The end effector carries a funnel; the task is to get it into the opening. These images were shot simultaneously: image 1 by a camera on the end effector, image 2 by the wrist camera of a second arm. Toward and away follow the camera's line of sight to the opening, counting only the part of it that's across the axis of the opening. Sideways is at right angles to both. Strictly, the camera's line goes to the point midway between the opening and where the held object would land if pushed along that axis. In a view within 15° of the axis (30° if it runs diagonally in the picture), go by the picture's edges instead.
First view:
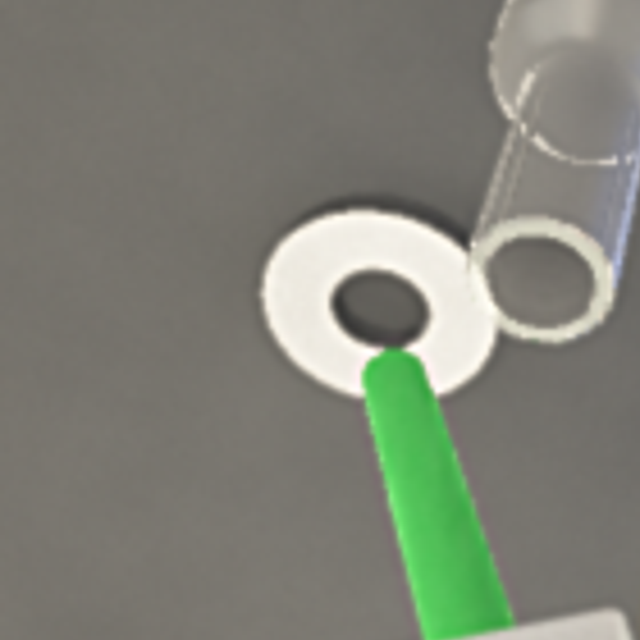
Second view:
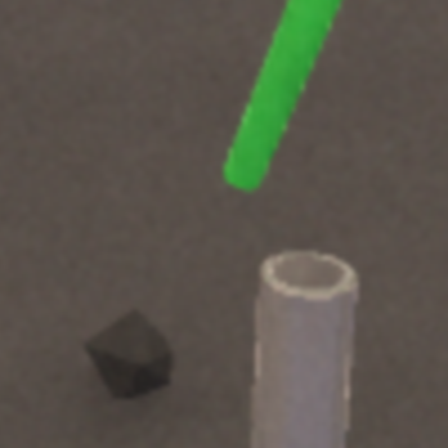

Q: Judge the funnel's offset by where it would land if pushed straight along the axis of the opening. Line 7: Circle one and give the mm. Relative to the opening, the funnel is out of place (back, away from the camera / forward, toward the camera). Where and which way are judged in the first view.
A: Back, away from the camera, 6 mm

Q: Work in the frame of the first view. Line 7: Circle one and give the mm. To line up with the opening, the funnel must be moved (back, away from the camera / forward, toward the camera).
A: Forward, toward the camera, 6 mm

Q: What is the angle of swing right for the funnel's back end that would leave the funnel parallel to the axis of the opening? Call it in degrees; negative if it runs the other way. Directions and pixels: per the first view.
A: -20

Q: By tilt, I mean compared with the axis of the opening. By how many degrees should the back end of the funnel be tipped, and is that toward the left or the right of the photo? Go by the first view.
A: 20°, toward the left.

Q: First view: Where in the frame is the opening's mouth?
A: (539, 282)

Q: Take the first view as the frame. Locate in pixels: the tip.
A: (393, 375)

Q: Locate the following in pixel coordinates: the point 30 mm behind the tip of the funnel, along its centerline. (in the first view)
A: (460, 603)

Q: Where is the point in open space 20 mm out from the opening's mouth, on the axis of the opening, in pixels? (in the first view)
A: (503, 416)

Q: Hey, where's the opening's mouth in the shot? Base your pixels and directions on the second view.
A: (308, 272)

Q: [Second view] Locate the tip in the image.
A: (241, 176)

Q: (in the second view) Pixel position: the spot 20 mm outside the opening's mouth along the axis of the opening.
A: (316, 140)

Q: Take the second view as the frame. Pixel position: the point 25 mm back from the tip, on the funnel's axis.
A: (300, 36)

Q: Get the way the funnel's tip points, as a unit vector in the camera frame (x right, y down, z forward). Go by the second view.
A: [-0.25, 0.80, 0.55]

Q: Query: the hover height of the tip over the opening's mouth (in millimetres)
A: 12 mm

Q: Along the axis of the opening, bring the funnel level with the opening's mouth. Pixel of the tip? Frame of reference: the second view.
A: (238, 252)

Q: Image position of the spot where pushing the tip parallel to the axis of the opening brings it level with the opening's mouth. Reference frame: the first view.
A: (420, 299)

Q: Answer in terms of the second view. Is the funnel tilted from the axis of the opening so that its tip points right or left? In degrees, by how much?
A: left, 16°

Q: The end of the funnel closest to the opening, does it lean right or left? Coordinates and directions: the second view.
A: It leans left.
